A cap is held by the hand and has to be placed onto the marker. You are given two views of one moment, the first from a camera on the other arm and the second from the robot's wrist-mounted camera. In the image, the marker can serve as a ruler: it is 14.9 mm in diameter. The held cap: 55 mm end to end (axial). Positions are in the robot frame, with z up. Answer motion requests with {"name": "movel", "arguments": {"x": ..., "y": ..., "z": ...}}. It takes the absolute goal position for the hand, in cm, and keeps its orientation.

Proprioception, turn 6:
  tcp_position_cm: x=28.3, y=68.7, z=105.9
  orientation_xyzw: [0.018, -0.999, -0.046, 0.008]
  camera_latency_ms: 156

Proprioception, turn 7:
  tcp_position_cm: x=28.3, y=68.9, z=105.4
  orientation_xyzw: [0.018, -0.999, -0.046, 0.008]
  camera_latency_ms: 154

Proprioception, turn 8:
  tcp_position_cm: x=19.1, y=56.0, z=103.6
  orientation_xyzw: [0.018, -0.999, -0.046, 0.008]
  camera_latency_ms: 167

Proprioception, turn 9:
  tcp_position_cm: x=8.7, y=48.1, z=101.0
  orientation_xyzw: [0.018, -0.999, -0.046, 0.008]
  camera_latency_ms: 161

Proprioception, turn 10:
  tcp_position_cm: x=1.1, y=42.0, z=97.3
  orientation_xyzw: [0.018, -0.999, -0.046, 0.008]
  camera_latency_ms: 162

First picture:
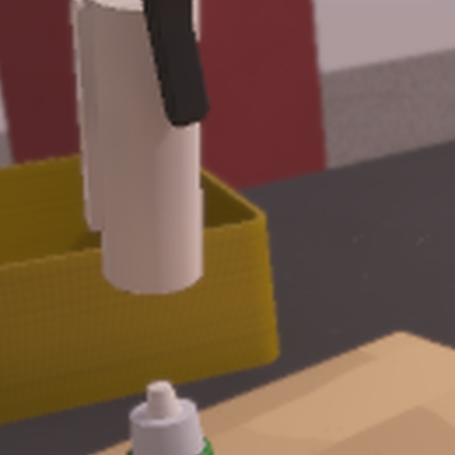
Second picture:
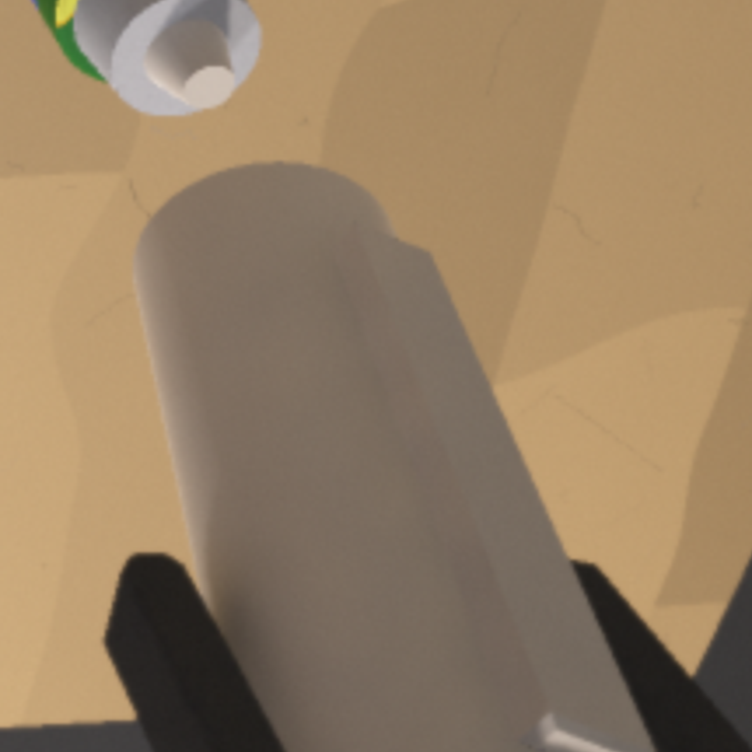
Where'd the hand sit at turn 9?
x=8.7, y=48.1, z=101.0
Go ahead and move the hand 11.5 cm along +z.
{"name": "movel", "arguments": {"x": 1.1, "y": 42.0, "z": 108.8}}
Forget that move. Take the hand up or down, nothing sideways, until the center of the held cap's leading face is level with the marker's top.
{"name": "movel", "arguments": {"x": 1.1, "y": 42.0, "z": 94.6}}
